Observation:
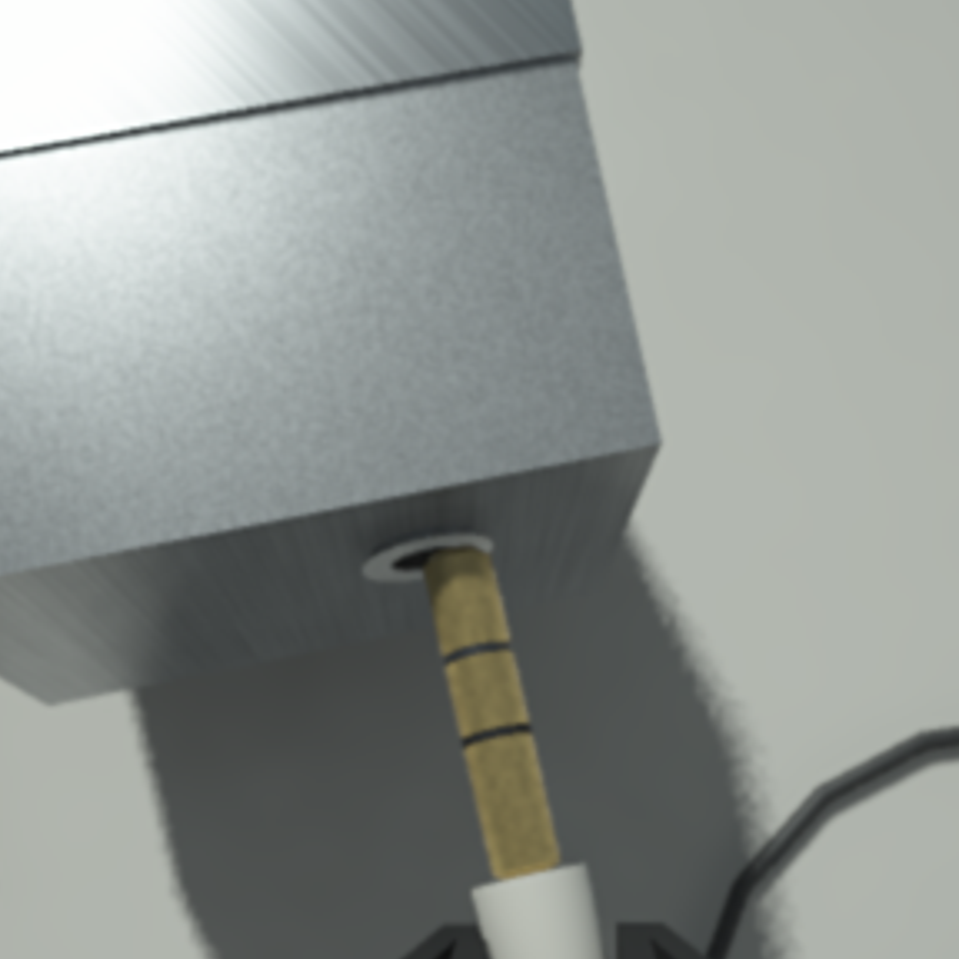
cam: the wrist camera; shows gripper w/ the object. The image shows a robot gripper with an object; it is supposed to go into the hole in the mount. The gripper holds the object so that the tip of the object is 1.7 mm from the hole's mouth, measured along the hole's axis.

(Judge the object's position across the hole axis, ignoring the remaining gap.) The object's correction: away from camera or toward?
Away from the camera.
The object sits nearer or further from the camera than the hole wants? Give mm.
Nearer, 6 mm.
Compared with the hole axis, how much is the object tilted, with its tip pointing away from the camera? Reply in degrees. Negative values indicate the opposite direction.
0
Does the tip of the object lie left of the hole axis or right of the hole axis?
right
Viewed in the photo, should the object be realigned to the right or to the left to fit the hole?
Left
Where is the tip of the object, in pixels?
[454, 553]
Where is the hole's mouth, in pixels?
[427, 558]
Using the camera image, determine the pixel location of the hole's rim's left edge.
[390, 566]
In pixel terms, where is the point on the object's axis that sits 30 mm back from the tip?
[528, 877]
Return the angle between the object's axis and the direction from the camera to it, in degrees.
74°
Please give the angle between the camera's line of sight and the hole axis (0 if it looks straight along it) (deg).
74°
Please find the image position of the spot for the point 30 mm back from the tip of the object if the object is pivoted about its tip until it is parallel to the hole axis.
[528, 877]
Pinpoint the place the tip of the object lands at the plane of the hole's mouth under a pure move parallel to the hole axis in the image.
[450, 535]
